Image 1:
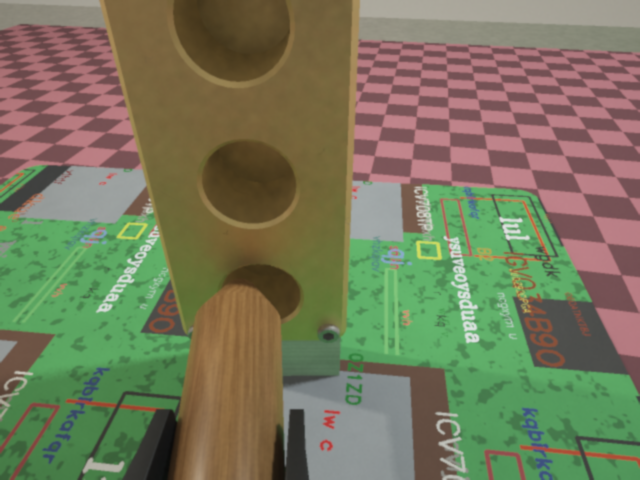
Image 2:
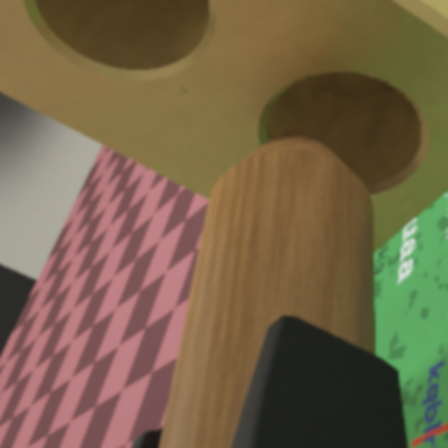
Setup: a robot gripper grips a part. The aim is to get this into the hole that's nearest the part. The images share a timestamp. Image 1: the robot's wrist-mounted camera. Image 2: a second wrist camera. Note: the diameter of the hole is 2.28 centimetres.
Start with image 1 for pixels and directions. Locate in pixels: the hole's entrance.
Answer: (260,297)
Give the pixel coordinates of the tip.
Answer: (240,289)
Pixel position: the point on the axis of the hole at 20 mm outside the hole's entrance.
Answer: (252,352)
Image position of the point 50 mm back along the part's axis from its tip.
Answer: (228,465)
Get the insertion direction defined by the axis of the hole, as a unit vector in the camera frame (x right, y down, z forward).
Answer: [0.00, -0.59, 0.80]
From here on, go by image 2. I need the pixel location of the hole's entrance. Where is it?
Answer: (343,137)
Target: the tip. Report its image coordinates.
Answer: (296,150)
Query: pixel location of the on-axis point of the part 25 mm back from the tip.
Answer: (285,282)
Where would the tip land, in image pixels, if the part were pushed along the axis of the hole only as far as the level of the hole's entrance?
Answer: (297,143)
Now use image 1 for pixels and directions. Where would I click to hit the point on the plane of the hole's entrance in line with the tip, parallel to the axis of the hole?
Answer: (241,285)
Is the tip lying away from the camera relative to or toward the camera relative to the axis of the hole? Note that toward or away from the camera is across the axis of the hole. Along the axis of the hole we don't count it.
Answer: toward
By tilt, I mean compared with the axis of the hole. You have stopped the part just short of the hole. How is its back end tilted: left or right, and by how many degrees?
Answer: Right, 5°
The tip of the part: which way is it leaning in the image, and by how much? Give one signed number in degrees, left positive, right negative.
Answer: 5°
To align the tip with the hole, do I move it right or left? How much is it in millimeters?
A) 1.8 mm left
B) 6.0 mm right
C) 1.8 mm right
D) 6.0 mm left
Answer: B
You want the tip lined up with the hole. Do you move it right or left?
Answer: right
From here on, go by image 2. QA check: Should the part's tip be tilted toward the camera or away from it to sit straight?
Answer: The tip should be tilted 4° toward the camera.
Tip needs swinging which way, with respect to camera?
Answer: Toward the camera.
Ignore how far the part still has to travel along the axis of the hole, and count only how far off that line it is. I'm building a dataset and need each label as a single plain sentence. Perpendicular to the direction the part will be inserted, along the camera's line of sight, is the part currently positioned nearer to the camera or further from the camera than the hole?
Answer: It is positioned further from the camera.
